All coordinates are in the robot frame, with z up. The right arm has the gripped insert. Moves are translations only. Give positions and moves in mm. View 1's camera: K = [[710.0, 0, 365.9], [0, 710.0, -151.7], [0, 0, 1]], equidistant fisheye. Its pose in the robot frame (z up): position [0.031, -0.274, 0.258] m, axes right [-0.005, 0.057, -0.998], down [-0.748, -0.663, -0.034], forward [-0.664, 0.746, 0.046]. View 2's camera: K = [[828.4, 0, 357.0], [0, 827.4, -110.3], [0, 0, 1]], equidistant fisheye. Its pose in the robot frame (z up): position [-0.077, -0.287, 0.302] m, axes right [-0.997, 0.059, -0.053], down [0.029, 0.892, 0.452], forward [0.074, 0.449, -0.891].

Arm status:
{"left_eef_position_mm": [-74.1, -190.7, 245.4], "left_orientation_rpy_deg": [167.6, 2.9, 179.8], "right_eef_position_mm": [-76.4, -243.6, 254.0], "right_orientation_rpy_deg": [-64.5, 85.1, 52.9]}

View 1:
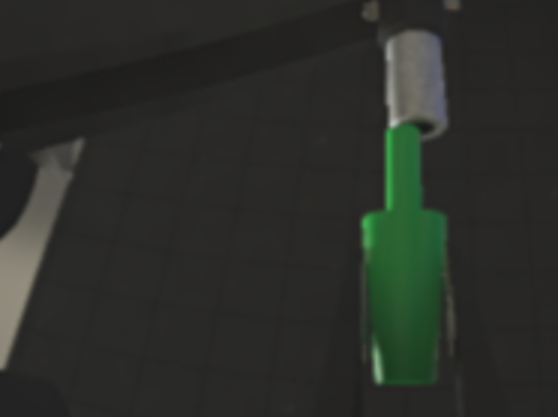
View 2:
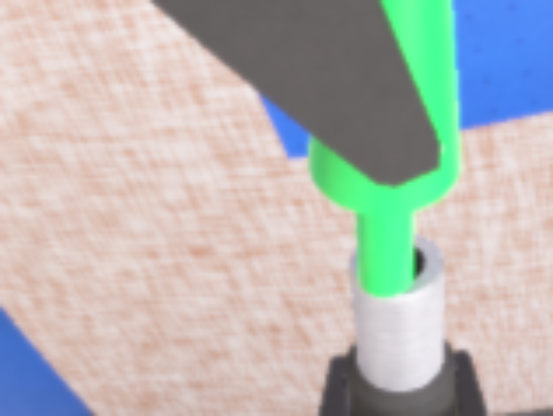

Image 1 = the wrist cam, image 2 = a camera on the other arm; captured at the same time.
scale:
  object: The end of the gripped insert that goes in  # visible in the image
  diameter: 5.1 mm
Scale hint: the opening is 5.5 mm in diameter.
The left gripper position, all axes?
[-74.1, -190.7, 245.4]
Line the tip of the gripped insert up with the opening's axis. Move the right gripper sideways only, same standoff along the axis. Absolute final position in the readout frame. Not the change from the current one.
[-77.4, -243.4, 251.5]
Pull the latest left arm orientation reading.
[167.6, 2.9, 179.8]
